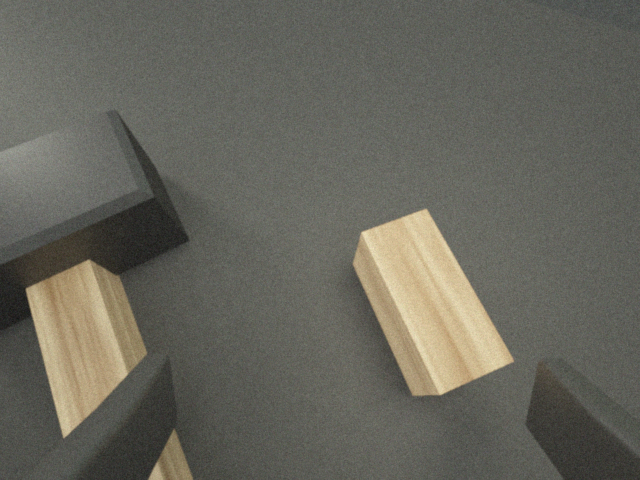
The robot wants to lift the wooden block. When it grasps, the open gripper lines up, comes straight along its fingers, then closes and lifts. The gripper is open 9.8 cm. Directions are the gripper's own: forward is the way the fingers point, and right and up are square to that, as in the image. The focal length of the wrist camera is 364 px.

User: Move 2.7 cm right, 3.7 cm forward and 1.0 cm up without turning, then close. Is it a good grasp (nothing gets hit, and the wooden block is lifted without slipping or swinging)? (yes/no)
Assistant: yes

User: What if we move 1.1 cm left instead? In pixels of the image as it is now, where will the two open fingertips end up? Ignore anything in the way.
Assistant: (133, 390) and (490, 393)

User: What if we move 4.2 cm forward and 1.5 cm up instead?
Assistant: (213, 280) and (475, 283)

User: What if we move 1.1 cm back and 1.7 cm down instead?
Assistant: (164, 474) and (543, 477)
